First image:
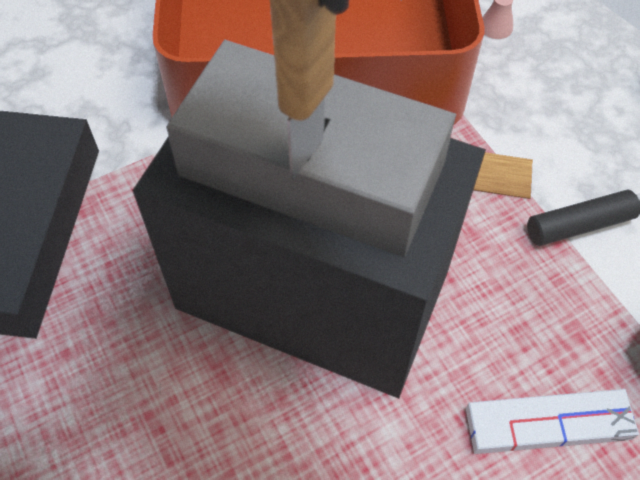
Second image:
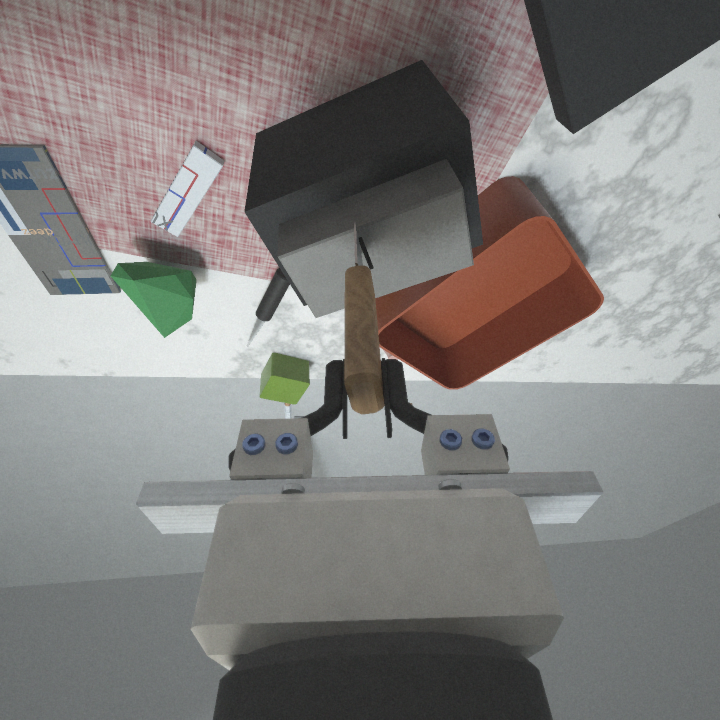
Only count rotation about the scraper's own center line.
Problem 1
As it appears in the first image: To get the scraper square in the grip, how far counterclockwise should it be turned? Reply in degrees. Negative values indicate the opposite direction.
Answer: -9
